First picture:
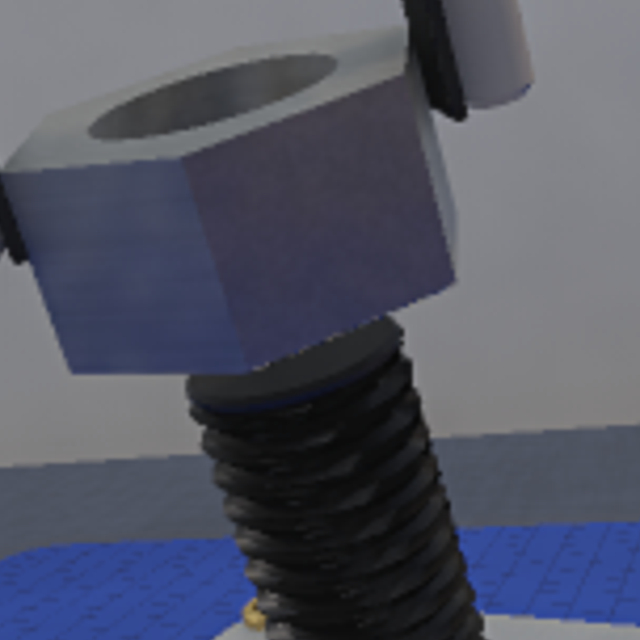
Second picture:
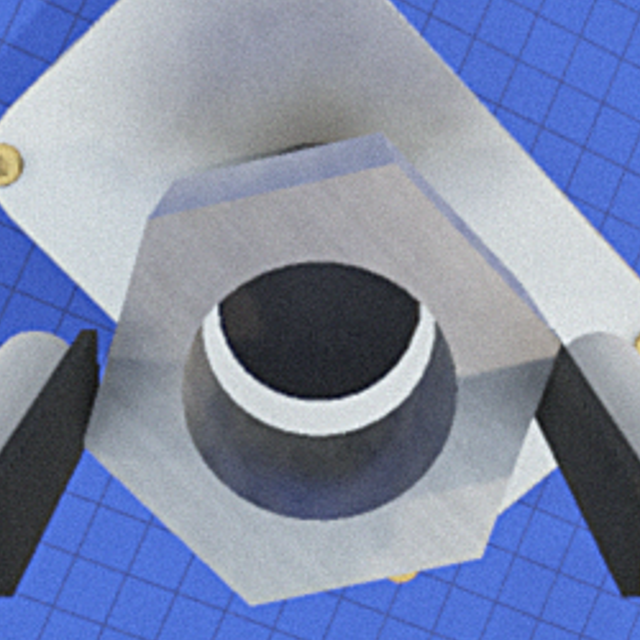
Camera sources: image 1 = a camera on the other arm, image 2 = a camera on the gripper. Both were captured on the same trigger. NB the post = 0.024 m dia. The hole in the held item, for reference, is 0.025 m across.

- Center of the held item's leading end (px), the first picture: (272, 292)
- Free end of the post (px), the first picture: (290, 350)
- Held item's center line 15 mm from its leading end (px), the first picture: (229, 149)
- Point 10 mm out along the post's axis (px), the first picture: (262, 259)
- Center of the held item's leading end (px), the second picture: (318, 326)
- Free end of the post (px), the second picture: (318, 308)
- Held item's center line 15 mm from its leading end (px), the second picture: (319, 374)
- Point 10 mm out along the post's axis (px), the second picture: (318, 336)
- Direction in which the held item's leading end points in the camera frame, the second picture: [0.00, -0.21, 0.98]
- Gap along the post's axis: 6.5 mm
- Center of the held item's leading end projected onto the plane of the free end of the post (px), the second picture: (318, 309)
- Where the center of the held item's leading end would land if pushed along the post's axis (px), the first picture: (290, 350)
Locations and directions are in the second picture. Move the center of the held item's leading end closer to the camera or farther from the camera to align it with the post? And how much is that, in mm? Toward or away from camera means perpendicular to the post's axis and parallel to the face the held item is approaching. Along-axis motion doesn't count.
0.1 mm closer
